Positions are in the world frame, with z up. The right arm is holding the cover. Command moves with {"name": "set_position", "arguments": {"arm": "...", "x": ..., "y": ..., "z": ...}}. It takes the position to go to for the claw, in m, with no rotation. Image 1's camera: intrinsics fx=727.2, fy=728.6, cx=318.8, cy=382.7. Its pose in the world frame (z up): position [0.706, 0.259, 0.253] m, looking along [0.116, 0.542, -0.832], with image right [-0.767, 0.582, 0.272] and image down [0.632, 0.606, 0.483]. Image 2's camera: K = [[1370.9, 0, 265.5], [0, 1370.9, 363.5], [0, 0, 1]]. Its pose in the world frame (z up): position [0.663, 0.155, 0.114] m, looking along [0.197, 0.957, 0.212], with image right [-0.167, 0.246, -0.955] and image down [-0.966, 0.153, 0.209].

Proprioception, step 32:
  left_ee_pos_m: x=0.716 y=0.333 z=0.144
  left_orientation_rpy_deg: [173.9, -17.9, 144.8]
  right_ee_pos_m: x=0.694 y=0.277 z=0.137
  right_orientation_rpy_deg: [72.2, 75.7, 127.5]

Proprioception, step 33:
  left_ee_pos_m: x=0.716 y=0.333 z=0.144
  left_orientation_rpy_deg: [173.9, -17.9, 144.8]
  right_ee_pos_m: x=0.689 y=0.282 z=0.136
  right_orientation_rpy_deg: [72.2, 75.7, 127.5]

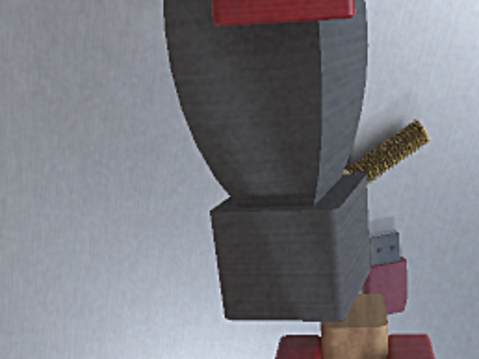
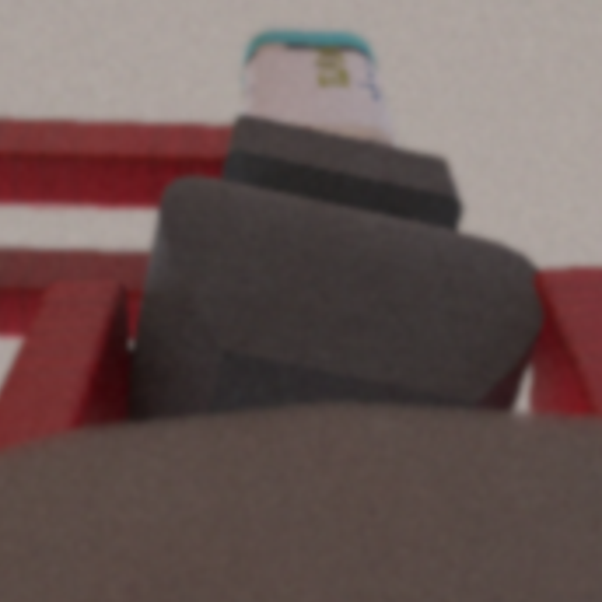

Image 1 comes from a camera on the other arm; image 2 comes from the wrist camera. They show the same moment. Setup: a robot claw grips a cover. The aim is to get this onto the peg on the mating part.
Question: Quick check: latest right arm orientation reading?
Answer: [72.2, 75.7, 127.5]
